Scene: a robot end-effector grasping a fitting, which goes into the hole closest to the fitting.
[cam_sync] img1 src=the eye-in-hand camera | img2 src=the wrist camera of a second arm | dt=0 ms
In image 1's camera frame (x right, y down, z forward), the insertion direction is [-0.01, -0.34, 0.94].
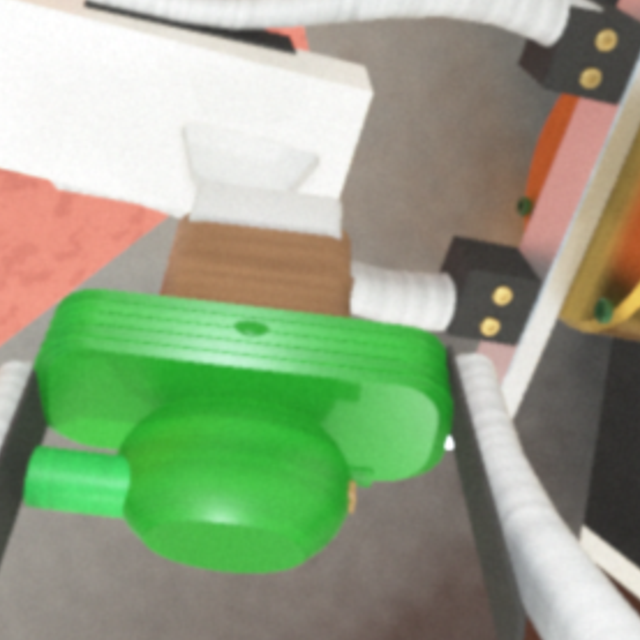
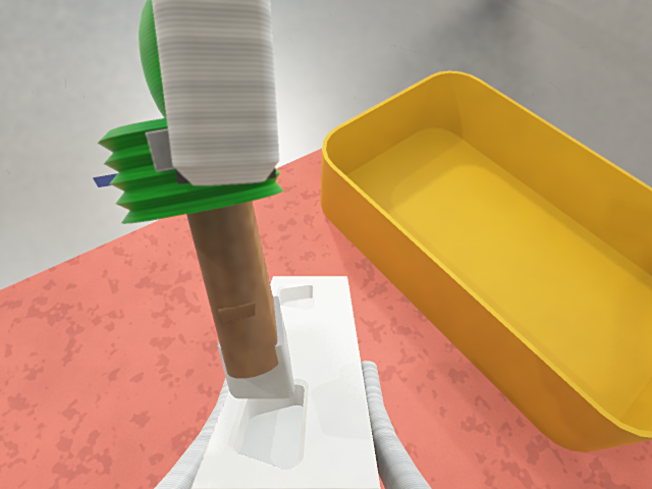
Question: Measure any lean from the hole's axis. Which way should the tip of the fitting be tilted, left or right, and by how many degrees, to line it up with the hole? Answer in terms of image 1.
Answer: Left, 3 degrees
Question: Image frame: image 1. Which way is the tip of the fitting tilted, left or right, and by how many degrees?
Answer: Right, 3 degrees
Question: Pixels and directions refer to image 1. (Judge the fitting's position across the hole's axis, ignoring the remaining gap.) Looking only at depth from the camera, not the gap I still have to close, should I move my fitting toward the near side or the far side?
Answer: Toward the near side.
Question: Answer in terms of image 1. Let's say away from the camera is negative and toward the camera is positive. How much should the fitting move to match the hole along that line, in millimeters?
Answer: +1.5 mm
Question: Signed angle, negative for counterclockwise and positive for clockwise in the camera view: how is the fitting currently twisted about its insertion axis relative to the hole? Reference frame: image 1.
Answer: -9°
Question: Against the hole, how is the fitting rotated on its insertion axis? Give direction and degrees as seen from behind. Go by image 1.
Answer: Anticlockwise 9°
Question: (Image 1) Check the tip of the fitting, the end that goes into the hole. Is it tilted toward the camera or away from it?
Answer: Toward the camera
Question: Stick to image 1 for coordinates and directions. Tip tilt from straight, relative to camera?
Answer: 10° toward the camera.
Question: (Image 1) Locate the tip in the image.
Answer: (267, 214)
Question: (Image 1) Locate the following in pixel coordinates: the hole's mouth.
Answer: (244, 171)
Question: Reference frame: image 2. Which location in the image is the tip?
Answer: (262, 369)
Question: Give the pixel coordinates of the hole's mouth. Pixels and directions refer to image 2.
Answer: (271, 416)
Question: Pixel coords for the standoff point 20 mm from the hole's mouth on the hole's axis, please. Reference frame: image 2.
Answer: (267, 329)
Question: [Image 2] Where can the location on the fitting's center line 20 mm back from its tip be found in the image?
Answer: (239, 270)
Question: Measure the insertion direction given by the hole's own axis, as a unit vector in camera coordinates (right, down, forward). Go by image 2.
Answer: [0.00, 0.97, 0.25]
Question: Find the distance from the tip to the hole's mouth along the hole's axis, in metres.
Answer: 0.0140
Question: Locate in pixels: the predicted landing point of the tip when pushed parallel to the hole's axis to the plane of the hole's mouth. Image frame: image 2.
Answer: (265, 432)
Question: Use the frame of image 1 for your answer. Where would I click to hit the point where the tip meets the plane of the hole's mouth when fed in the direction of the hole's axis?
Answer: (268, 179)
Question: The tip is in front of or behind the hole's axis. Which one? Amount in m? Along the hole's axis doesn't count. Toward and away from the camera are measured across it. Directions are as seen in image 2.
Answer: 0.0045 m in front
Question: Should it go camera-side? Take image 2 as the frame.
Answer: No.
